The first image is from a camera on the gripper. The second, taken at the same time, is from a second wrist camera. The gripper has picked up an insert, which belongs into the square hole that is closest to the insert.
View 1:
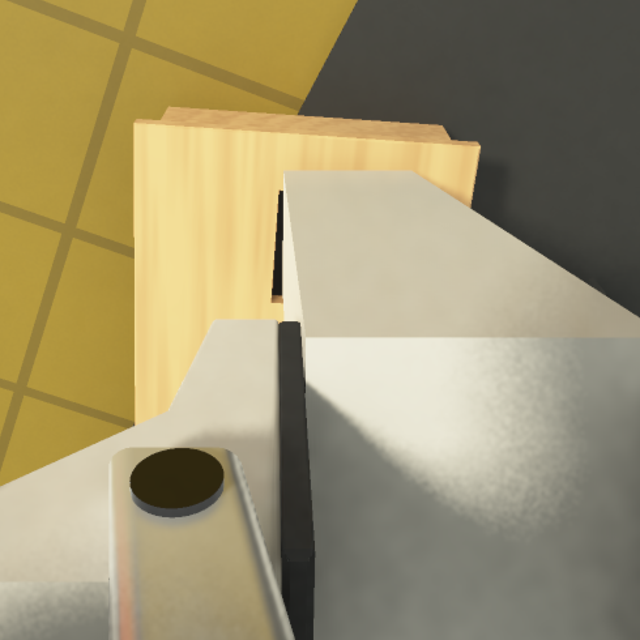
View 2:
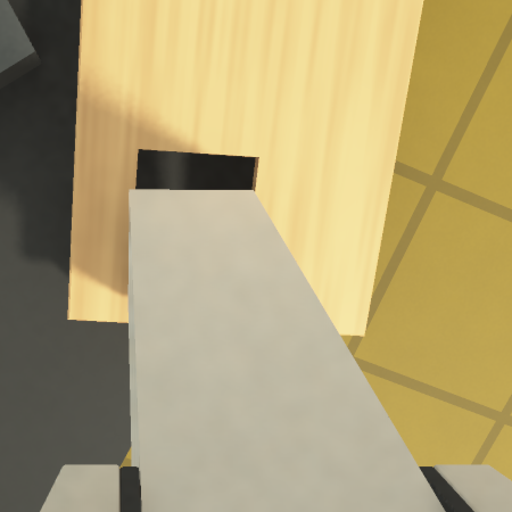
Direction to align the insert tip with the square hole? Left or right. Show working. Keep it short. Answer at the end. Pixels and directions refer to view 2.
Tip at (188, 249), square hole at (193, 215)
Gap along the axis ≈ 5.1 mm
Pushed straight in, it lands at (185, 245)
Its miss has a component of 7.1 px left
Scale that way ≈ 4.77 px/mm
Offset = 7.1 / 4.77 = 1.5 mm
Final answer: right
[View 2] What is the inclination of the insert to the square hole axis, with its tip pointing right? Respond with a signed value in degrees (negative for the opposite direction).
+2
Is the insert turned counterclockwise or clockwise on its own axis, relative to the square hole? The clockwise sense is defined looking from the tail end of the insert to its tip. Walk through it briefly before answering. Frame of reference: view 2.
Across its tip, its midline runs from (128, 248) to (247, 249)
Matched to the square hole, that would run from (128, 245) to (246, 252)
So it's rolled about 4° counterclockwise
Final answer: counterclockwise
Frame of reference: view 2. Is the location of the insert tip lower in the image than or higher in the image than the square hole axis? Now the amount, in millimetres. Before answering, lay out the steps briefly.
Tip at (188, 249), square hole at (193, 215)
Gap along the axis ≈ 5.1 mm
Pushed straight in, it lands at (185, 245)
Its miss has a component of 30.5 px toward the bottom of the picture
Scale that way ≈ 4.86 px/mm
Offset = 30.5 / 4.86 = 6.3 mm
Final answer: lower, 6.3 mm
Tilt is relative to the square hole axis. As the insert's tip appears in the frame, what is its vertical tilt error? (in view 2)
Tip tilted up
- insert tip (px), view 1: (346, 233)
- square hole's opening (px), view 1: (336, 252)
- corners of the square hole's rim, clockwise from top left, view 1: (278, 190), (406, 198), (390, 310), (270, 302)
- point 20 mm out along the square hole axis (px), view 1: (341, 300)
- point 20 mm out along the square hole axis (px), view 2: (207, 224)
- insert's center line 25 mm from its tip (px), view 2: (200, 299)
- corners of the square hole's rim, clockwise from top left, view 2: (138, 149), (259, 157), (244, 277), (129, 271)
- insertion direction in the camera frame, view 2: [-0.03, -0.30, 0.95]
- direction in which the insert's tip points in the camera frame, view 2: [0.00, -0.51, 0.86]
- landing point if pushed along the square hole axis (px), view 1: (345, 223)
